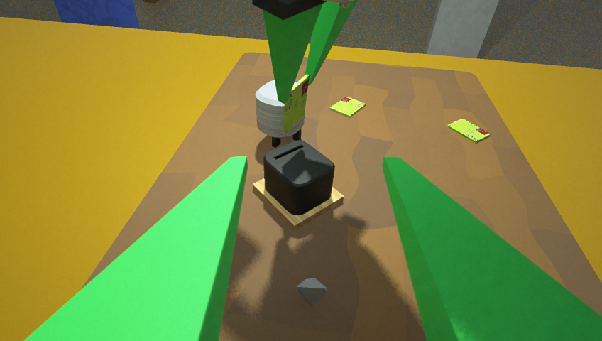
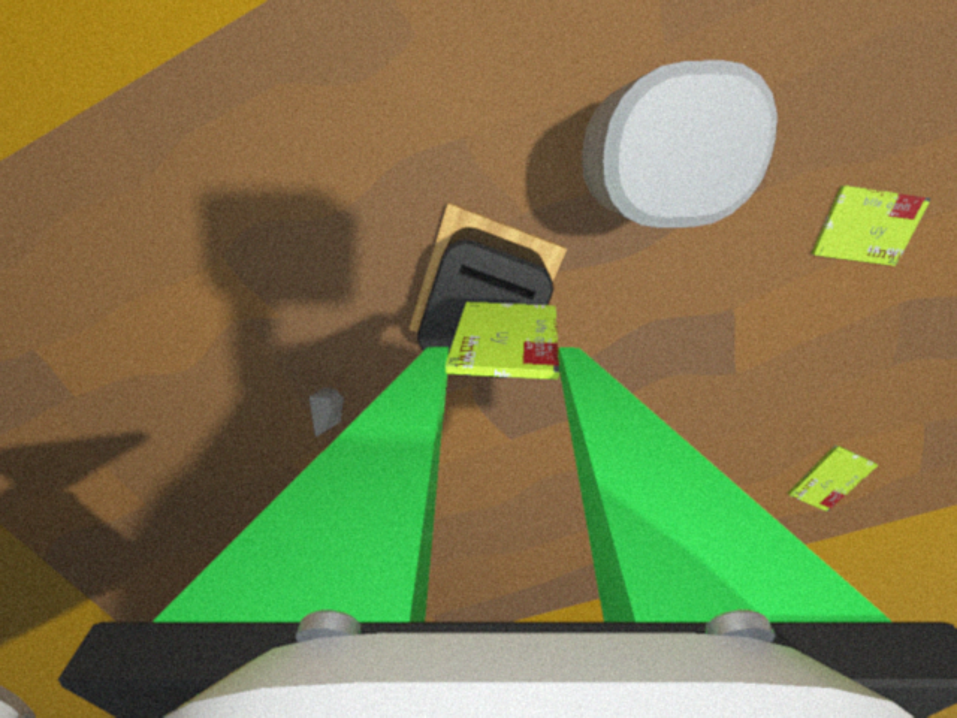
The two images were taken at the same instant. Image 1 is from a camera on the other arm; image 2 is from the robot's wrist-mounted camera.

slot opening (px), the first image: (289, 151)
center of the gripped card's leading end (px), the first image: (293, 124)
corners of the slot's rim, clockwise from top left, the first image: (273, 157), (301, 144), (303, 146), (275, 159)
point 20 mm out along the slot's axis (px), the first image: (289, 127)
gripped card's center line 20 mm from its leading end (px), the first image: (296, 99)
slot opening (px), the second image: (497, 282)
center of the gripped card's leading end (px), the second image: (510, 307)
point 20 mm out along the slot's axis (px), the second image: (498, 302)
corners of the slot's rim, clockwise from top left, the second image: (462, 265), (535, 292), (531, 299), (459, 273)
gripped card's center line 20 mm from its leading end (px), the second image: (505, 344)
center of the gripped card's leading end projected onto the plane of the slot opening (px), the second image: (507, 286)
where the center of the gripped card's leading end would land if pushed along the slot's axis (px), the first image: (292, 149)

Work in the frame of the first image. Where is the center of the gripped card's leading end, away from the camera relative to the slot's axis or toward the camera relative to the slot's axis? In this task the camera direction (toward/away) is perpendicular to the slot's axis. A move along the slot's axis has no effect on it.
away

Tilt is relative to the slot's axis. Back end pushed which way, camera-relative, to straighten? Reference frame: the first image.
Away from the camera.

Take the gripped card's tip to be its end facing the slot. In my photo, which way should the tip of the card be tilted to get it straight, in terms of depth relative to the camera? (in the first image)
Toward the camera

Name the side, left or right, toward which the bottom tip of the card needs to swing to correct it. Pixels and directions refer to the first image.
right

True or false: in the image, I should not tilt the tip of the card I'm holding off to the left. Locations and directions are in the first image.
True

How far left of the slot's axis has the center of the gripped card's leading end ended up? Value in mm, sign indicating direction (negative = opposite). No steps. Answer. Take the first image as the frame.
-2.6

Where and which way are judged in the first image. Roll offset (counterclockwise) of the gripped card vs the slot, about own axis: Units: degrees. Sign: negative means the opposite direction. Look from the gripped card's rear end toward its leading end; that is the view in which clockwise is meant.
20

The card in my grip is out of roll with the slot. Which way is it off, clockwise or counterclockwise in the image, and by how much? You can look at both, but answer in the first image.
Counterclockwise, by 20°.

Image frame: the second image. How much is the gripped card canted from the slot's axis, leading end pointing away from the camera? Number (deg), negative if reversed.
-7

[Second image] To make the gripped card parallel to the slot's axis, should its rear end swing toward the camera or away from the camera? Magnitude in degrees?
7° toward
